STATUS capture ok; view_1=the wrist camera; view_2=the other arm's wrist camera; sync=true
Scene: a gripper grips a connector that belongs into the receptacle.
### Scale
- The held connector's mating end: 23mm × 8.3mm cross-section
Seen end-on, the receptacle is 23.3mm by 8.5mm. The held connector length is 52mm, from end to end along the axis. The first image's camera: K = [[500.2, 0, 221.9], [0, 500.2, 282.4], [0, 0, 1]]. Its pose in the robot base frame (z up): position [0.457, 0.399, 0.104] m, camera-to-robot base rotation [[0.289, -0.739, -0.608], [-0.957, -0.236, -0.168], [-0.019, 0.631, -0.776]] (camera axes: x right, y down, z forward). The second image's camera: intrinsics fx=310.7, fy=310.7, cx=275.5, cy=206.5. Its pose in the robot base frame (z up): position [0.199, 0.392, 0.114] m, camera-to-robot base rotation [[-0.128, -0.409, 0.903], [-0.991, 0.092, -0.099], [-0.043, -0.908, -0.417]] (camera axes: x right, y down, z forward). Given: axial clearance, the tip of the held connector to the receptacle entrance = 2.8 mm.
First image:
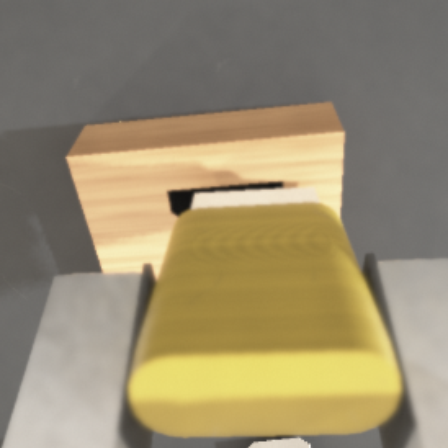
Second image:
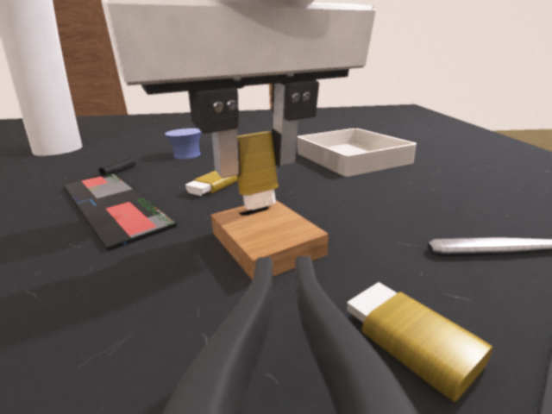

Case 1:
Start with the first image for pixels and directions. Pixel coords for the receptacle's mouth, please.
[226, 204]

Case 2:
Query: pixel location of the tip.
[255, 209]

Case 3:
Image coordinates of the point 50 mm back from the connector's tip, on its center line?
[262, 383]

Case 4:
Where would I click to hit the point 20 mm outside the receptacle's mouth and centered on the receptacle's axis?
[225, 263]

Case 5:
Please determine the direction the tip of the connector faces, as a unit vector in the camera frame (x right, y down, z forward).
[0.04, -0.51, 0.86]

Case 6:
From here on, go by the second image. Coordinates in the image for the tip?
[261, 205]

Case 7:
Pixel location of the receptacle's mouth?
[254, 210]

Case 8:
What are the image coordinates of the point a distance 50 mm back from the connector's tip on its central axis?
[251, 137]

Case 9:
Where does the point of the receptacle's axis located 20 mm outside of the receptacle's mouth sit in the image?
[252, 185]

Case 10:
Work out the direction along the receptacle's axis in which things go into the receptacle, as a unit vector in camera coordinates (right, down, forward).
[0.04, 0.91, 0.42]

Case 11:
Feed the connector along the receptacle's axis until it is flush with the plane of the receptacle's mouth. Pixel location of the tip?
[261, 209]

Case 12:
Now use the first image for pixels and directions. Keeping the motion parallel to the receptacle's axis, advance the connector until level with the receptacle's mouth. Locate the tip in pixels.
[254, 202]

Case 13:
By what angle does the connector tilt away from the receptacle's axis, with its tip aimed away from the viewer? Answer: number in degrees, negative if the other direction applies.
8

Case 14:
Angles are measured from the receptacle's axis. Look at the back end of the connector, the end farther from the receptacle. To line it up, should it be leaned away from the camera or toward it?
Away

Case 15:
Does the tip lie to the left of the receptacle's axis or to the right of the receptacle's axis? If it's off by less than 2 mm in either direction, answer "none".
Right

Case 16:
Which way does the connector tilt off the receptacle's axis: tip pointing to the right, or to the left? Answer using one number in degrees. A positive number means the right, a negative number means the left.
1

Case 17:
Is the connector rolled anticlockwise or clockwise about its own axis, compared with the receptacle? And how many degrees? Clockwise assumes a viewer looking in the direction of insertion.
Clockwise, 2 degrees
